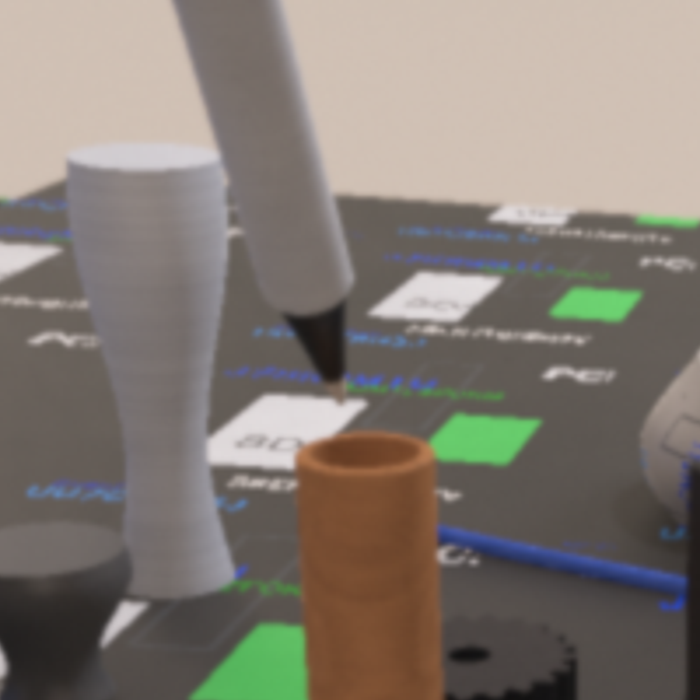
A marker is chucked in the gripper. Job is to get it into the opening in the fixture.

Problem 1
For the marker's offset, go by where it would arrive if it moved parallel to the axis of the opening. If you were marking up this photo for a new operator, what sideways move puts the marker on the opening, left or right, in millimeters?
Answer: Right, 3.2 mm
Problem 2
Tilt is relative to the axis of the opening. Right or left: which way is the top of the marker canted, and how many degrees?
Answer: Left, 8 degrees
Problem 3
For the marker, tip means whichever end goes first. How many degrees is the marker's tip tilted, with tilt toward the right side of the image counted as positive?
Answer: 8°
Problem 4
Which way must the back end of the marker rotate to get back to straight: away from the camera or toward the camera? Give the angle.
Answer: Away from the camera, 34°
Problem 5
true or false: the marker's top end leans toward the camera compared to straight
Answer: true
